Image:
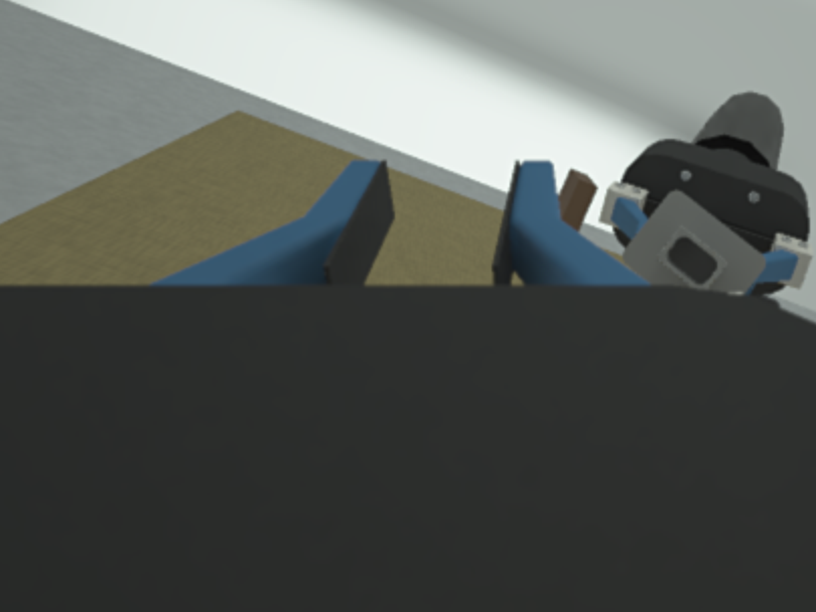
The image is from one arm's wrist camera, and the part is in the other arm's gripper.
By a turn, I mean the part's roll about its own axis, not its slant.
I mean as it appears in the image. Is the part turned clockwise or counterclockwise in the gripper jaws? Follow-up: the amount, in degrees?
20.3° clockwise

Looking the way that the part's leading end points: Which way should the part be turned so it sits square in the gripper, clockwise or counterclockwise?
Clockwise
